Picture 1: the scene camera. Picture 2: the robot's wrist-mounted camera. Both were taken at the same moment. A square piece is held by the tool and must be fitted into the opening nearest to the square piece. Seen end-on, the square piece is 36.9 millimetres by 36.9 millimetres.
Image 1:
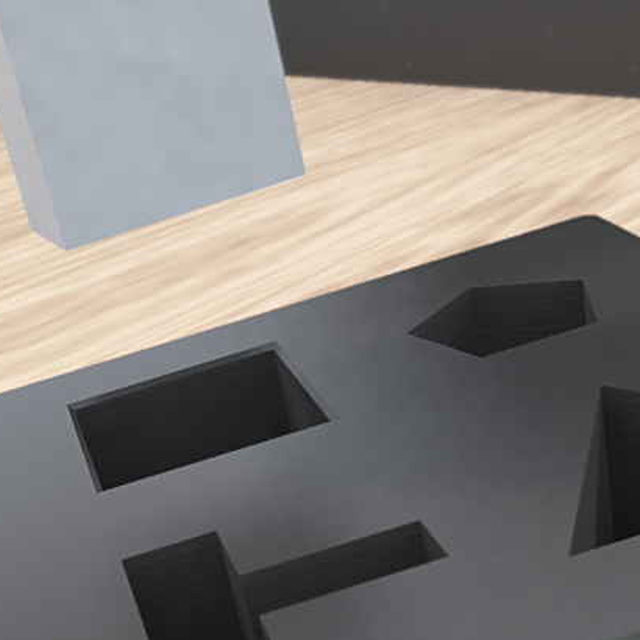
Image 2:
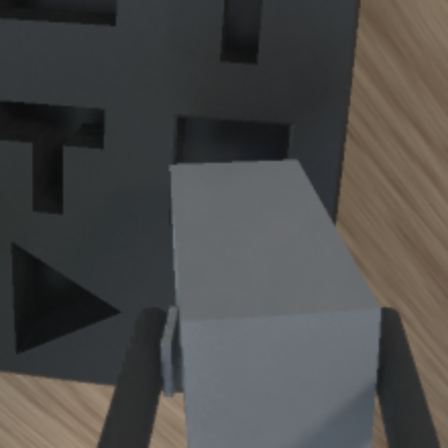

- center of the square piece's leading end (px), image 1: (159, 204)
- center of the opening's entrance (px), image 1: (193, 411)
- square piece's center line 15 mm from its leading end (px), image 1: (133, 105)
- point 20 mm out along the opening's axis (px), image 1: (164, 297)
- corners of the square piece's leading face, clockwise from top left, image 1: (31, 230), (237, 164), (306, 174), (66, 251)
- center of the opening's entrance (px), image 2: (230, 175)
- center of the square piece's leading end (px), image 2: (235, 221)
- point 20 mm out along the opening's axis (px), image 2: (227, 195)
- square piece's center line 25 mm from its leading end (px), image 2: (244, 256)
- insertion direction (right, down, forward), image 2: [0.00, -0.24, 0.97]
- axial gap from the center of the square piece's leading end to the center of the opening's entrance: 33.6 mm
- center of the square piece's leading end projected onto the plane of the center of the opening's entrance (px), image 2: (239, 185)
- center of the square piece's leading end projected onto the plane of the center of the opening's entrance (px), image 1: (207, 399)
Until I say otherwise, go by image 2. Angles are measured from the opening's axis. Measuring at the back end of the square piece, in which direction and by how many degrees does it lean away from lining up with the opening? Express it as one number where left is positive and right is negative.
-8°
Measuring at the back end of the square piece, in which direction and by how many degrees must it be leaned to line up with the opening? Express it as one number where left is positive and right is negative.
+8°
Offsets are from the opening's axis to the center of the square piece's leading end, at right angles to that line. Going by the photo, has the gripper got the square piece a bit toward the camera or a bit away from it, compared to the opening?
A bit away from the camera, 2.9 mm.
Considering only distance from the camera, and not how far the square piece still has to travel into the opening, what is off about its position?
It is too far from the camera
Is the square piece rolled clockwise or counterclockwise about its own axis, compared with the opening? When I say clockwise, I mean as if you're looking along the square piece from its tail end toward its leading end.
counterclockwise
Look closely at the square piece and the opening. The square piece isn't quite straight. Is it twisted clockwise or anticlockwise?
anticlockwise
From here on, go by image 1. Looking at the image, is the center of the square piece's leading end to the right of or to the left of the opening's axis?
right
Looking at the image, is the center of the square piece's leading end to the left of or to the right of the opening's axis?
right
